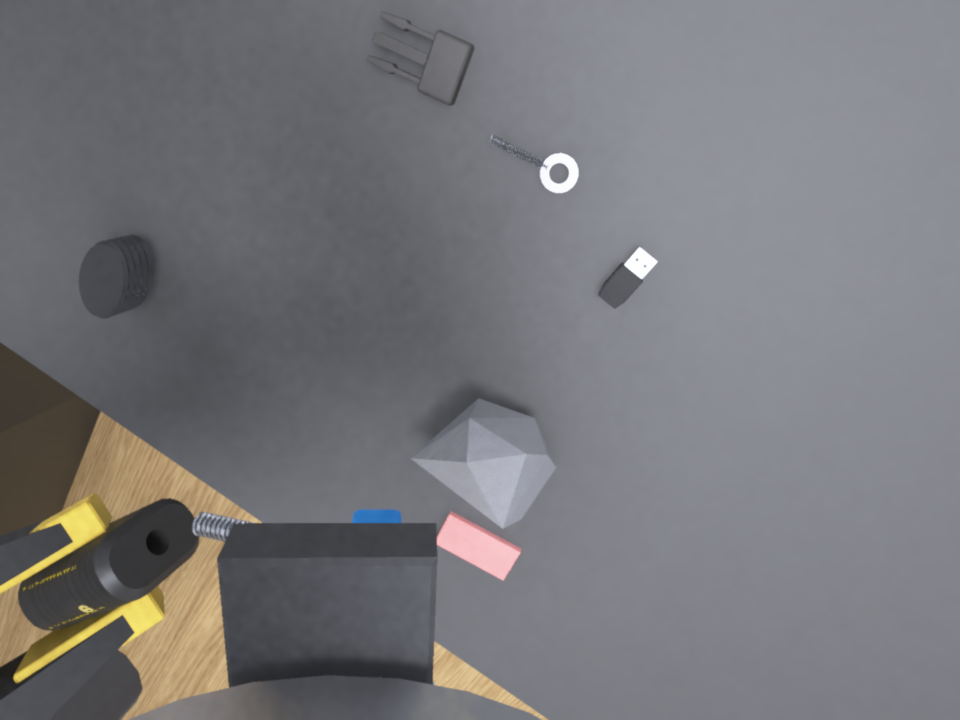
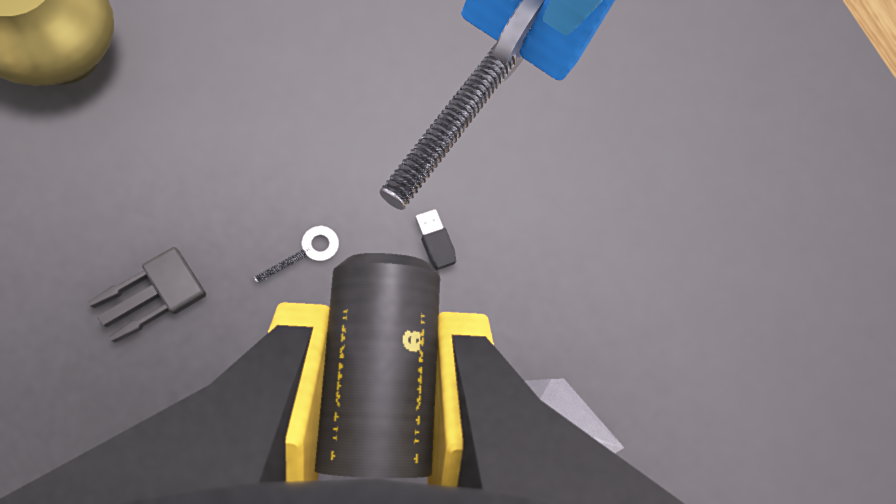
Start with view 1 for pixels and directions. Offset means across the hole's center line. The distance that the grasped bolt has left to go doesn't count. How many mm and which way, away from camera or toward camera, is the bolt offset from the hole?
1.1 mm away from the camera.
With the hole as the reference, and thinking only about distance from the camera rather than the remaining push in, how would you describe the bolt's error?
Further from the camera than the target
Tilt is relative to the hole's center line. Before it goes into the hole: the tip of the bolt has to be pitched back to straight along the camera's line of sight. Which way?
Away from the lens
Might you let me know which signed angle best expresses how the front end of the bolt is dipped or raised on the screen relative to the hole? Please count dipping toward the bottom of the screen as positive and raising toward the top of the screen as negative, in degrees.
-31.0°
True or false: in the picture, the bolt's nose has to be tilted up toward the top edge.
False
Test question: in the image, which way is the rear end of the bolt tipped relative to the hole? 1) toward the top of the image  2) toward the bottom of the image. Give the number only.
2
